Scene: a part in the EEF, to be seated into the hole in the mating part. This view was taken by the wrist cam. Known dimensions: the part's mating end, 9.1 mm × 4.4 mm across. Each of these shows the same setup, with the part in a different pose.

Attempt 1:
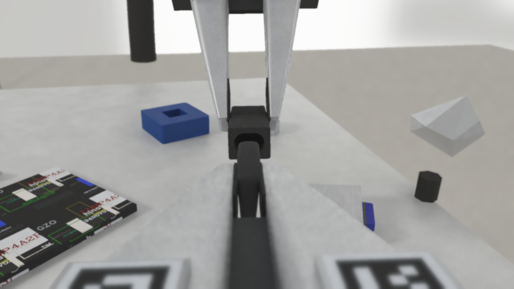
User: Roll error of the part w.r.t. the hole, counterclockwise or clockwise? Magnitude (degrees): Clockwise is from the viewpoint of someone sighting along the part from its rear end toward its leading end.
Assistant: 0.0°
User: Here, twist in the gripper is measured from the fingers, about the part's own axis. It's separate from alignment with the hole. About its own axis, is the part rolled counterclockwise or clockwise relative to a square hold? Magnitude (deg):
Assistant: 0.0°
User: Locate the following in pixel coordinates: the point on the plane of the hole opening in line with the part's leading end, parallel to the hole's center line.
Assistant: [248, 132]
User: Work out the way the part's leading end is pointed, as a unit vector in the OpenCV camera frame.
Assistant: [-0.02, -0.26, 0.96]
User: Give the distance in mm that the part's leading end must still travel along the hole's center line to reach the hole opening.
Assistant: 23 mm

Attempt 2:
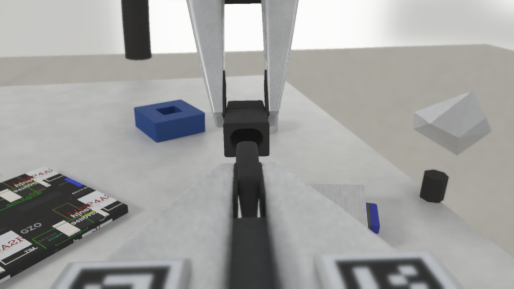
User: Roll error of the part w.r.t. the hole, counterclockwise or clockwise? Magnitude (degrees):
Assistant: 0.0°
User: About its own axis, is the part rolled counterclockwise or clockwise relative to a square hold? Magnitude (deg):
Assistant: 0.0°
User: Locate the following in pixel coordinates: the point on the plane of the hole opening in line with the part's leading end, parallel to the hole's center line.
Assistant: [246, 140]
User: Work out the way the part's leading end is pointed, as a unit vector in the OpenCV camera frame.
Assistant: [-0.03, -0.26, 0.96]
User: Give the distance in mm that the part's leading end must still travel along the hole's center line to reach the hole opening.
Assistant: Can't tell exactly when looking along the axis: roughly 0 to 15 mm. A look from the side would help.

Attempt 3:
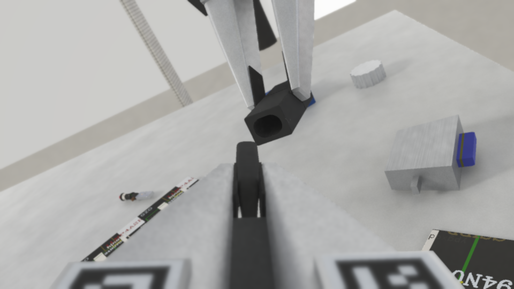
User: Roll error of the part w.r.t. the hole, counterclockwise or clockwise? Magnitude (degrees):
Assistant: clockwise, 24.4°
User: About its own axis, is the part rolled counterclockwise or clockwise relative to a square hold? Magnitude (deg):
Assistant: 0.0°
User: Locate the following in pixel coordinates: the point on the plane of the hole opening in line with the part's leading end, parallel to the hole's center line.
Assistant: [265, 120]
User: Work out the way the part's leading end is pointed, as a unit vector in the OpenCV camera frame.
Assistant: [-0.03, -0.26, 0.96]
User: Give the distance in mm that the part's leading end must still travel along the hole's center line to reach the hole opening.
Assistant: 30 mm

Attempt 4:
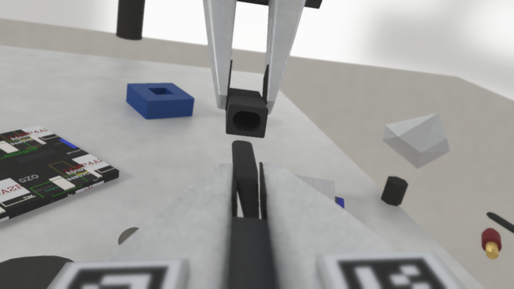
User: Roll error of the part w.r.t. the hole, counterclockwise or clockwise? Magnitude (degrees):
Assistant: 0.0°
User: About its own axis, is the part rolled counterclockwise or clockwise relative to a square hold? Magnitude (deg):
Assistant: clockwise, 8.7°
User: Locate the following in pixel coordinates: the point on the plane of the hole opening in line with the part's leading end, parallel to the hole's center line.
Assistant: [239, 123]
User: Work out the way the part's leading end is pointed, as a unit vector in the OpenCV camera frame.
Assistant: [-0.07, -0.27, 0.96]
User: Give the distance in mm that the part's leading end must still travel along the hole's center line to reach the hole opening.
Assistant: Can't tell exactly when looking along the axis: roughly 25 to 49 mm. A look from the side would help.

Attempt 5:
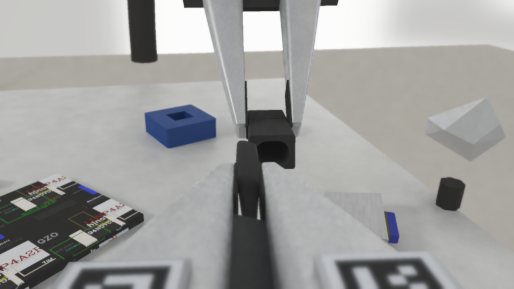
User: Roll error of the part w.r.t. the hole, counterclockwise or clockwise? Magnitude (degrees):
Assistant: clockwise, 15.8°
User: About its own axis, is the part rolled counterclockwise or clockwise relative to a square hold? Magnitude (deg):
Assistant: clockwise, 15.8°
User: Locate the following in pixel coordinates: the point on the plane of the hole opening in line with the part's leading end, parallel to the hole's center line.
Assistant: [246, 142]
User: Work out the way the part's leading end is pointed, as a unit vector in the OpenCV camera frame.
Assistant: [-0.03, -0.26, 0.96]
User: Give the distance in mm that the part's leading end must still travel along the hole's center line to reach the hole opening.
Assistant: 3 mm

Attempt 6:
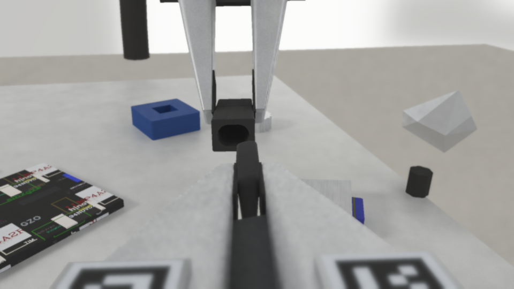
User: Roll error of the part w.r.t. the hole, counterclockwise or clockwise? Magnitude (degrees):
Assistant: counterclockwise, 9.7°
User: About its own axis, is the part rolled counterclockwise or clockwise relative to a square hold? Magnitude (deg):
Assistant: counterclockwise, 9.7°
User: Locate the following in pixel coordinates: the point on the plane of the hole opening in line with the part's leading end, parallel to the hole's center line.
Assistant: [246, 133]
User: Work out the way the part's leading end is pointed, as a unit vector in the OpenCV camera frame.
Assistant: [-0.03, -0.26, 0.96]
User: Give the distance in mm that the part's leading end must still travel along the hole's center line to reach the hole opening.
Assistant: Can't tell exactly when looking along the axis: roughly 7 to 29 mm. A look from the side would help.

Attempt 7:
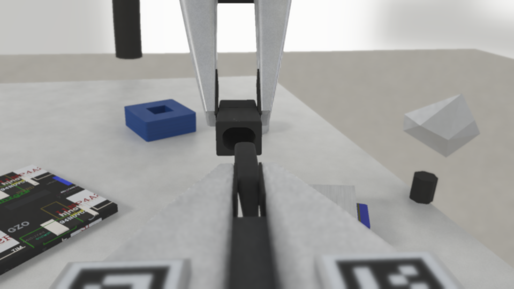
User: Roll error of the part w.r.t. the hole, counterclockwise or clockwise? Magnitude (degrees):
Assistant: 0.0°
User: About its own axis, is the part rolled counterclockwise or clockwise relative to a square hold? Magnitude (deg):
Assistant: clockwise, 0.9°
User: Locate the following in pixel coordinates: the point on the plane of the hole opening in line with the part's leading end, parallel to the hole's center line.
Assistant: [244, 140]
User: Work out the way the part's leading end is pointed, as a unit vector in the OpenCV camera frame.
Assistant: [-0.05, -0.26, 0.97]
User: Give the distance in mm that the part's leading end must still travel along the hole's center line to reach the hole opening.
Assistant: Can't tell exactly when looking along the axis: roughly 0 to 15 mm. A look from the side would help.

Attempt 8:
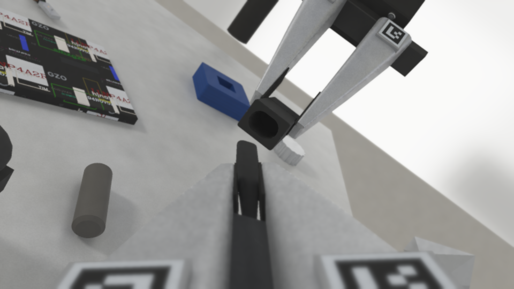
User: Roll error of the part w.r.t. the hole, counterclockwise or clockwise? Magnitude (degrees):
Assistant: counterclockwise, 18.3°
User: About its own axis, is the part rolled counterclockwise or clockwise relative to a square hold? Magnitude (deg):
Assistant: clockwise, 18.8°
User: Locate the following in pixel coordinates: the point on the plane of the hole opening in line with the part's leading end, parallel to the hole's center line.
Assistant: [254, 139]
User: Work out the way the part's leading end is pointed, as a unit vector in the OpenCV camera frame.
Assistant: [-0.03, -0.26, 0.96]
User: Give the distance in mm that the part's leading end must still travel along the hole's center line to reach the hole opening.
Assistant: Can't tell exactly when looking along the axis: roughly 6 to 28 mm. A look from the side would help.
